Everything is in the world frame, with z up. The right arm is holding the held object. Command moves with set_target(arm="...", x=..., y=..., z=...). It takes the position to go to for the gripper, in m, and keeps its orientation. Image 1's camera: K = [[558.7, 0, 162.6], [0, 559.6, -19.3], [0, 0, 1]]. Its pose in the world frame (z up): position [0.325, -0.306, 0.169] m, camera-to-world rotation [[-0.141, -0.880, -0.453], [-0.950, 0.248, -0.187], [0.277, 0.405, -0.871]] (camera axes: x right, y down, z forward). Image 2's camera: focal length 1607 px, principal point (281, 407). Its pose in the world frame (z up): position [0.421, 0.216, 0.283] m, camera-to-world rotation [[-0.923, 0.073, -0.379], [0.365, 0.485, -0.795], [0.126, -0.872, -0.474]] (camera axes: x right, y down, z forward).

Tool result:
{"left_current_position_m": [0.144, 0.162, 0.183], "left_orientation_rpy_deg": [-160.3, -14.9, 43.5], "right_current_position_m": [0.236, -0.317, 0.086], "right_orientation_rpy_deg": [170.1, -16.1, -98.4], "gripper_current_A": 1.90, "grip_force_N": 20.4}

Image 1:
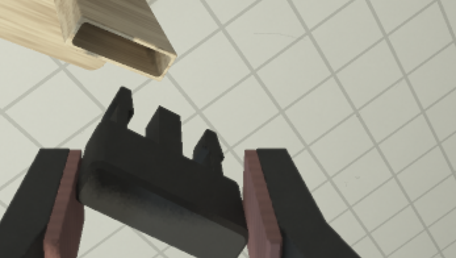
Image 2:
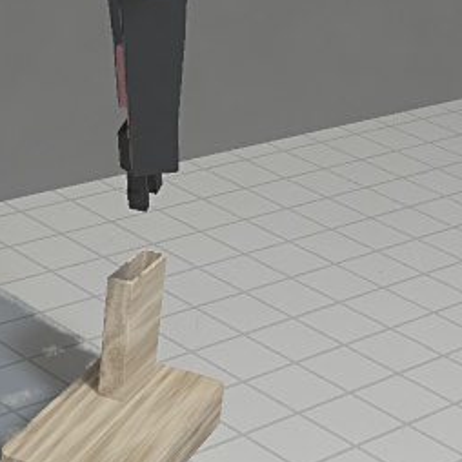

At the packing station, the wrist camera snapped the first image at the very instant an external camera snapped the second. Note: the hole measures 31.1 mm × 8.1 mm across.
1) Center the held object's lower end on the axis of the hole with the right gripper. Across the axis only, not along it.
set_target(arm="right", x=0.239, y=-0.314, z=0.086)

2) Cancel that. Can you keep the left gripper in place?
set_target(arm="left", x=0.144, y=0.162, z=0.183)

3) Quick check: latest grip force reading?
20.4 N
